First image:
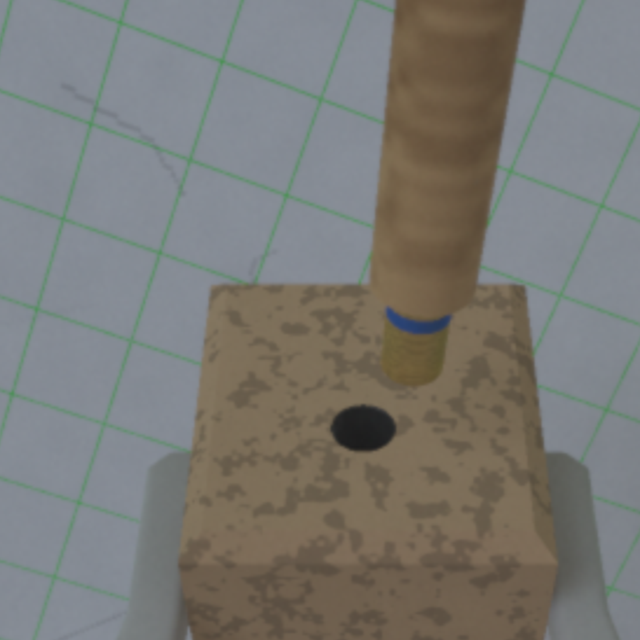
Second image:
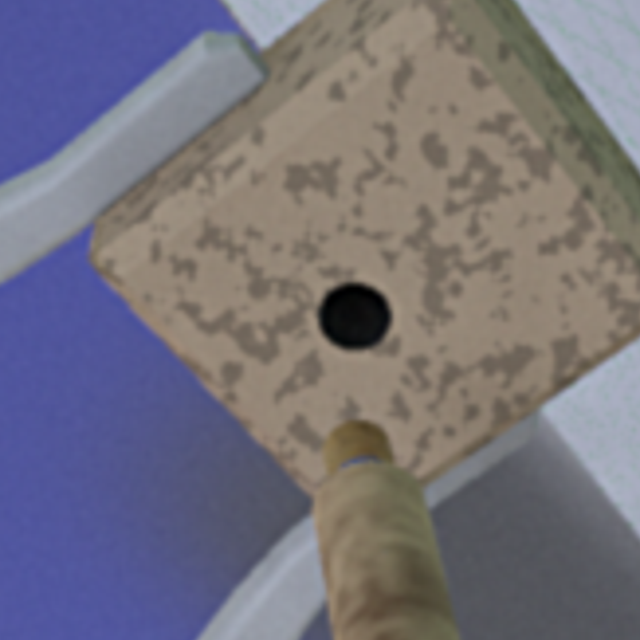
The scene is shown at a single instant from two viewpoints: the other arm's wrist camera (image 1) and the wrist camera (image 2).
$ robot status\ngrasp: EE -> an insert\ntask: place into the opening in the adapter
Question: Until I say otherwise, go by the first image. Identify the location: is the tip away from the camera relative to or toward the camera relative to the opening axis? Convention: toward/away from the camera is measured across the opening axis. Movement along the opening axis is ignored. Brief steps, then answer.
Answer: The first image: tip at (411, 366), opening at (363, 428)
The second image: tip at (356, 448), opening at (354, 317)
Let g be the gap along the axis, d the offset away from the first image's camera, and s the offset to the right in the first image
s ≈ 3.9 mm
In the first image it looks 5.0 mm out along the axis: 0.68 g + 0.73 d - 0.02 s = 5.0
In the second image it looks 9.3 mm out along the axis: 0.45 g - 0.53 d + 0.72 s = 9.3
Solving: g = 10.8 mm, d = -3.1 mm
Final answer: toward
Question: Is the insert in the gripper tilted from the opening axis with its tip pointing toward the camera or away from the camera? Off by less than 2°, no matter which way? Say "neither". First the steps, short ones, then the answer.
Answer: If it were straight, the insert would be seen about 45° from end-on
It's seen about 49° from end-on
Its tail end leans 49 - 45 = 4° away from the camera, so its tip points toward the camera
Final answer: toward
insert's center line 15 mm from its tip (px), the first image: (432, 210)
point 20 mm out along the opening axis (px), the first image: (362, 251)
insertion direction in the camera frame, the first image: [0.00, 0.65, 0.76]
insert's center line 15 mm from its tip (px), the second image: (380, 562)
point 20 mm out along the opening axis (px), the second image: (359, 451)
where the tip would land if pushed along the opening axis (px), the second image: (354, 377)
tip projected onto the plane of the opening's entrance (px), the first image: (408, 455)
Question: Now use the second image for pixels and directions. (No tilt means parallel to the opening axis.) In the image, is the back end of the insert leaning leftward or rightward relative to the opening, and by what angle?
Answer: Rightward, 5°
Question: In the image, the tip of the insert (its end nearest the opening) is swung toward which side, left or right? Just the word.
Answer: left
